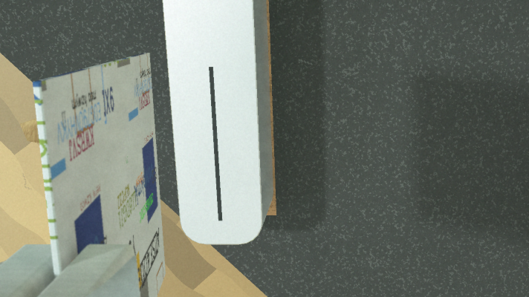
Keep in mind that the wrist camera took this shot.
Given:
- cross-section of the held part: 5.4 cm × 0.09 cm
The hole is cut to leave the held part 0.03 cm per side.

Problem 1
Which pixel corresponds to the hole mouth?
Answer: (215, 146)
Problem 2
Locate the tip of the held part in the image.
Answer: (156, 167)
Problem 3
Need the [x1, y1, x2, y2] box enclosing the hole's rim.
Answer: [208, 69, 222, 218]
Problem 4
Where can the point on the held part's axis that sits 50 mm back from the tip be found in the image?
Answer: (116, 223)
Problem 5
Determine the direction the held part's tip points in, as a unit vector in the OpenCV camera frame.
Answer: [-0.13, -0.24, 0.96]
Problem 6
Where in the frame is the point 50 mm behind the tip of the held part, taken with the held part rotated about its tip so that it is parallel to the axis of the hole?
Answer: (78, 242)
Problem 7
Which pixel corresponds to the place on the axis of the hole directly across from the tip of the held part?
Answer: (158, 217)
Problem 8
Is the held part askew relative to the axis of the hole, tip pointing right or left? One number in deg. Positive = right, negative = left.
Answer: -8
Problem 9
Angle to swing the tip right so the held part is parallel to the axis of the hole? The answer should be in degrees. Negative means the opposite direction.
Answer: +8
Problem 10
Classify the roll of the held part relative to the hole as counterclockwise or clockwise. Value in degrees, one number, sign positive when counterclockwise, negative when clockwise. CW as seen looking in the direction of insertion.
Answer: 0
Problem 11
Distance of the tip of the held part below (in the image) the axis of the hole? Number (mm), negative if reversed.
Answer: -12.8
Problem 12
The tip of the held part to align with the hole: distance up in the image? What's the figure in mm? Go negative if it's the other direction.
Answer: -12.8
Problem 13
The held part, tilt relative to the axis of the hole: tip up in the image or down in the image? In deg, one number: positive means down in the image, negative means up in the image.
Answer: +4
